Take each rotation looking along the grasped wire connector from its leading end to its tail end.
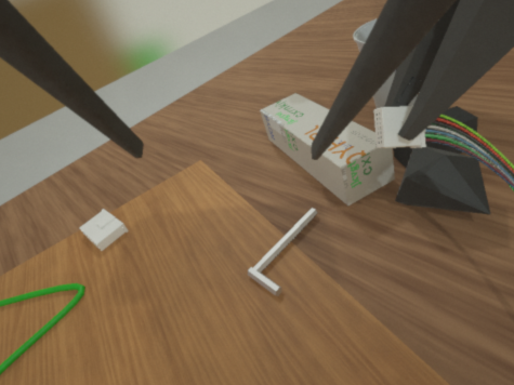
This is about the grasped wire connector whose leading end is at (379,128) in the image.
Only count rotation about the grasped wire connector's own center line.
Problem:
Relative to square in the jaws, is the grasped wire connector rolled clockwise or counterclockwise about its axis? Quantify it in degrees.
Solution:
Counterclockwise, 28°
